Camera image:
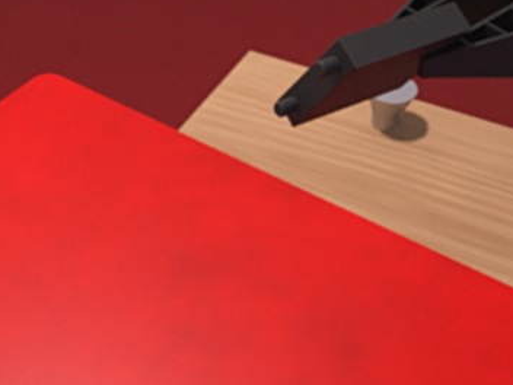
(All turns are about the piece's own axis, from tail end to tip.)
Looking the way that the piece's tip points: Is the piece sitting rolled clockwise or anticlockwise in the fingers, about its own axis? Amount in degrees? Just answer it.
Anticlockwise, 30.2°
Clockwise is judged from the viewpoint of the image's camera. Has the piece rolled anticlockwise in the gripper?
No
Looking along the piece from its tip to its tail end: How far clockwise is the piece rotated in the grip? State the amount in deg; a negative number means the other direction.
30.2
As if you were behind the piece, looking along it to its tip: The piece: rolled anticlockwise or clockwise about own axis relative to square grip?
Anticlockwise
